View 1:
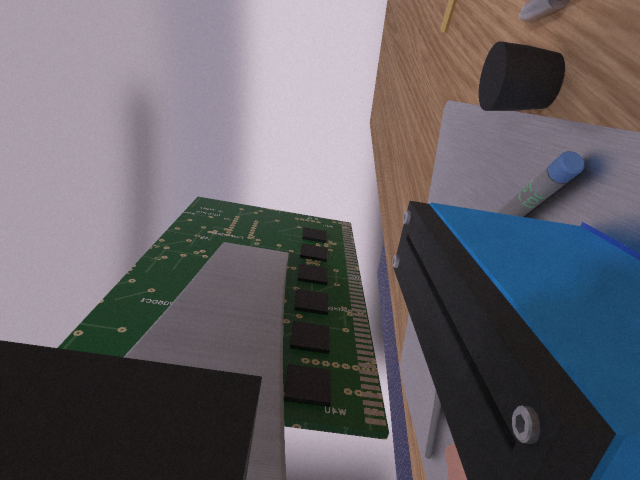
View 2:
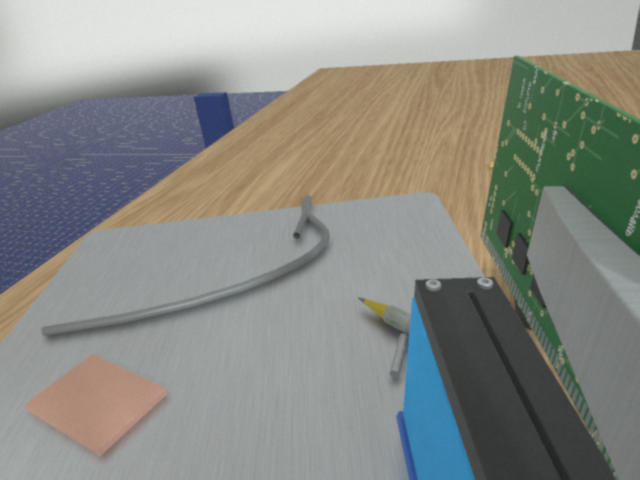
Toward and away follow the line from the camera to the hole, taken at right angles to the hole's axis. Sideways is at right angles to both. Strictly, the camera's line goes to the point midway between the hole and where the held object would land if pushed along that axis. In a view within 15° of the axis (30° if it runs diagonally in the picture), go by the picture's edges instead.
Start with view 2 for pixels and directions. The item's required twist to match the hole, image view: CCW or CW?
CCW
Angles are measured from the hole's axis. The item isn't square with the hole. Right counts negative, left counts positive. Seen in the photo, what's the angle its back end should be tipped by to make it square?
2°
